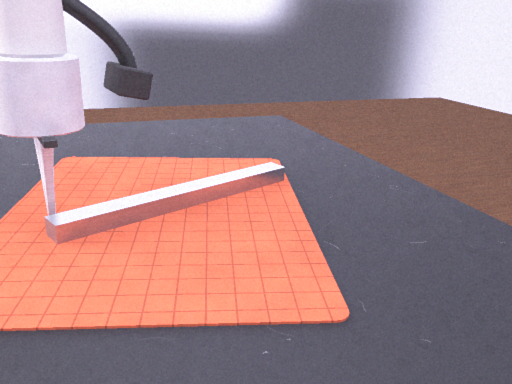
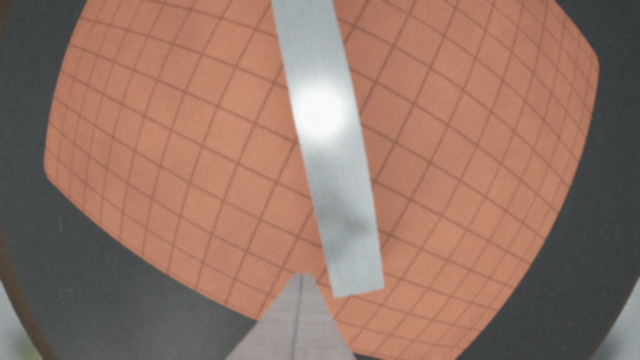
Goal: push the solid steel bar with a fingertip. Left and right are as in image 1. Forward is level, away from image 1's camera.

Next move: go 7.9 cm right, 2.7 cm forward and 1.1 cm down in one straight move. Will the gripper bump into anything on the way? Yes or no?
Yes
